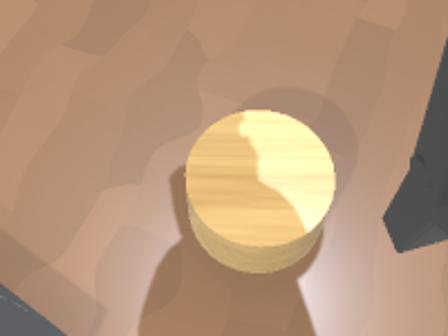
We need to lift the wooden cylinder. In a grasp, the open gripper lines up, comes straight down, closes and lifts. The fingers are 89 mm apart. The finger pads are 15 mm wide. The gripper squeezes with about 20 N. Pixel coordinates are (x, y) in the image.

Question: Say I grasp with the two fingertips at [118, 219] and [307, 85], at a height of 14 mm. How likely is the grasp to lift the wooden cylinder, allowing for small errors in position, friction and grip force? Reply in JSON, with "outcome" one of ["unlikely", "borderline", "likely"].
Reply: {"outcome": "borderline"}
